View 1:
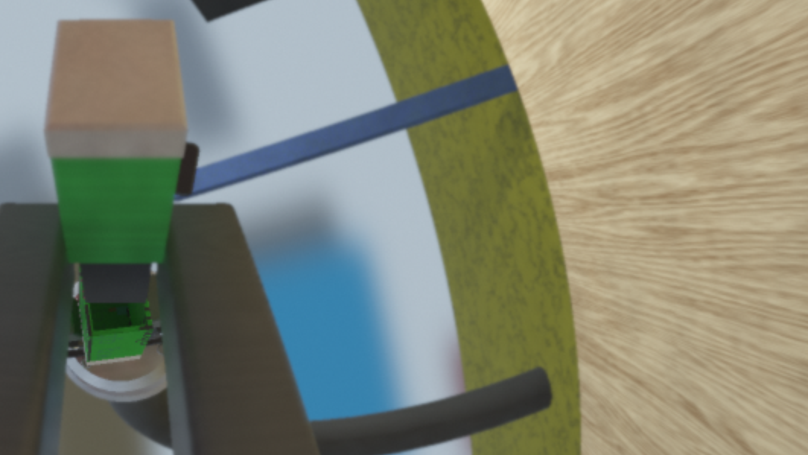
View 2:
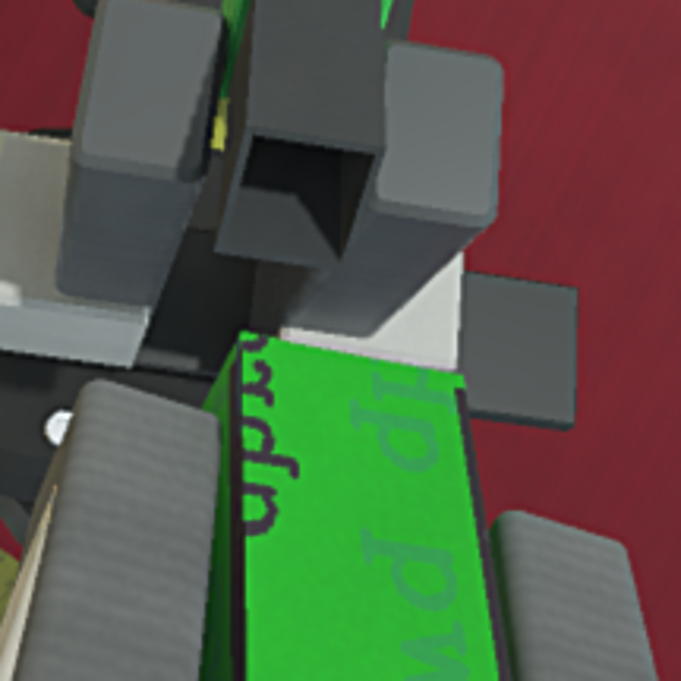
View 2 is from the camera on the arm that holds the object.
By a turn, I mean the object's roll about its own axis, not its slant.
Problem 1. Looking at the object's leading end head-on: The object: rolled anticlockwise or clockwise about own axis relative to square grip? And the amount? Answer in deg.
anticlockwise, 1 deg
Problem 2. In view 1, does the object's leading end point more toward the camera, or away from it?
toward
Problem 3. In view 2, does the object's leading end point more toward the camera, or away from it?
away
